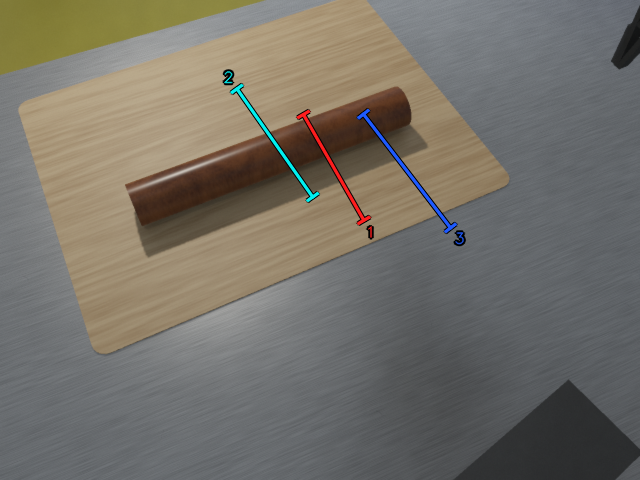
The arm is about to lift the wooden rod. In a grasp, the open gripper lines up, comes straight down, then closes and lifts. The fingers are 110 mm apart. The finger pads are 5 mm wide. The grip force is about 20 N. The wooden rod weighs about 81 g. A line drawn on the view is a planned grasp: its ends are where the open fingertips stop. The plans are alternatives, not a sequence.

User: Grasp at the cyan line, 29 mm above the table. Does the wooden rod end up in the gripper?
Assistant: No

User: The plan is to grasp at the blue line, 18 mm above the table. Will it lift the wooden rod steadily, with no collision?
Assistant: No

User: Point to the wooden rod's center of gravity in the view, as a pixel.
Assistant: [273, 153]
